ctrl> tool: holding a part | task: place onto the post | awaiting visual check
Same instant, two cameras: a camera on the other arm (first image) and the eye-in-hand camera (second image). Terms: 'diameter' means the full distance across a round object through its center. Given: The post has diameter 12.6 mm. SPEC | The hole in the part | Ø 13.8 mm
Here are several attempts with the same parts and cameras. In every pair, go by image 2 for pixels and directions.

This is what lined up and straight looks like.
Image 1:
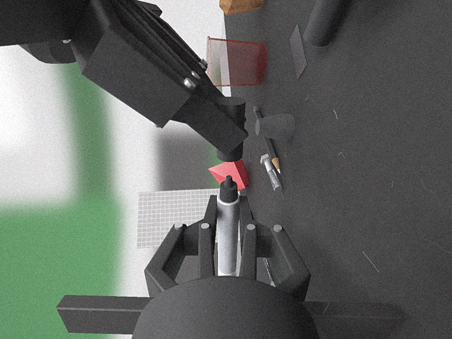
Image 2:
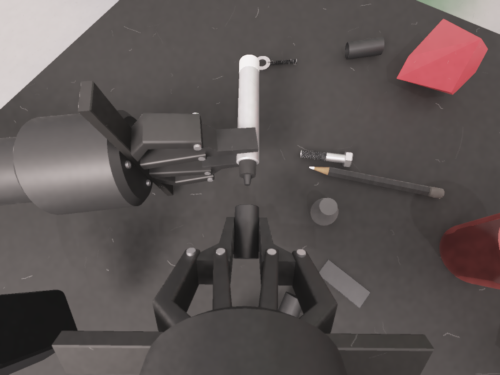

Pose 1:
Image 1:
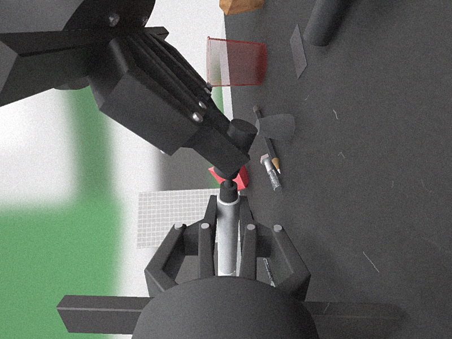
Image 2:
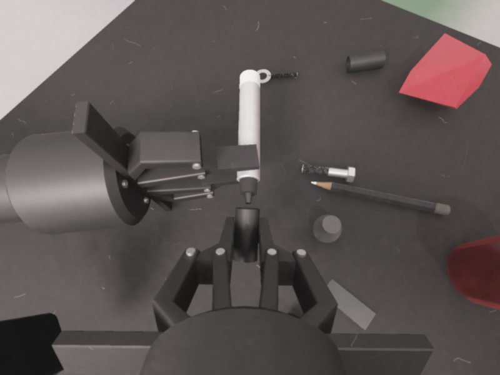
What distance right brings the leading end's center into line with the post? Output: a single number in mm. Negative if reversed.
0.2

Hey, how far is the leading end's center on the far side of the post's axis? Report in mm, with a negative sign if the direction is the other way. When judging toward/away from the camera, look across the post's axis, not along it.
-2.4

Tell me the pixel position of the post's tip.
x=248, y=203

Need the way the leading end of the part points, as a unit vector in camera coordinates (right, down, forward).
[0.05, -1.00, 0.03]

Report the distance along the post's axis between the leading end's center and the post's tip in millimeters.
4.0 mm
